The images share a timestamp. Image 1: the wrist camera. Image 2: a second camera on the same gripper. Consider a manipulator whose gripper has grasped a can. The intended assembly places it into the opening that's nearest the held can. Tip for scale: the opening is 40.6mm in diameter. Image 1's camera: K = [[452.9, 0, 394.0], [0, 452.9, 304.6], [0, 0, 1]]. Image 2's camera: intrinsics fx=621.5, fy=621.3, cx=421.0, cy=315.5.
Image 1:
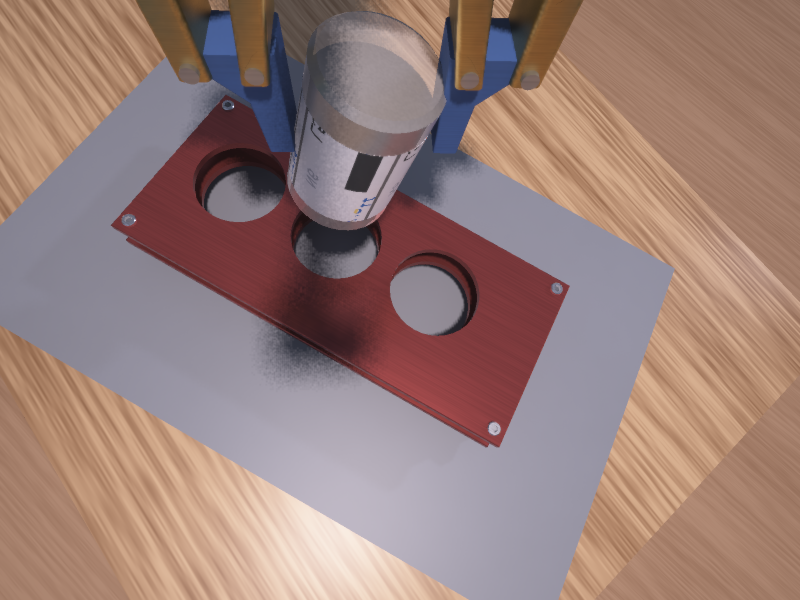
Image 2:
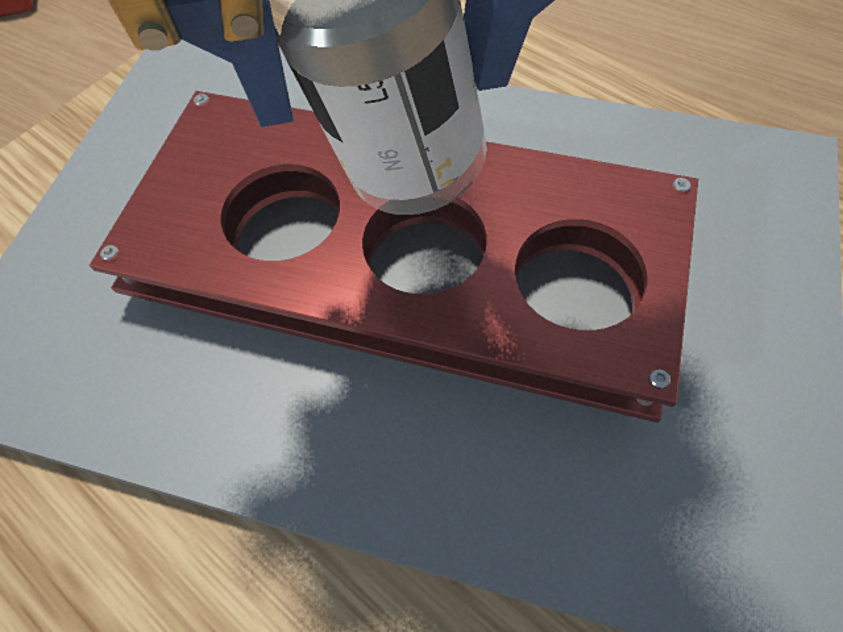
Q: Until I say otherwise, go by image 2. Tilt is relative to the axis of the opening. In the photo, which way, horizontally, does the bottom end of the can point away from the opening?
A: Right
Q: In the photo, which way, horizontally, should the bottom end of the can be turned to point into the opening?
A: Left
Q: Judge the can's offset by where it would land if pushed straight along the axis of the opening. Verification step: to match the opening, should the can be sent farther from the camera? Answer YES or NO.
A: YES
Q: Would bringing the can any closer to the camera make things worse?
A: Yes
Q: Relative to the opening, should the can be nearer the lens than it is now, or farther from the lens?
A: Farther
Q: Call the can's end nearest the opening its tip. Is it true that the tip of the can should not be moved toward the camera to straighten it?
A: No
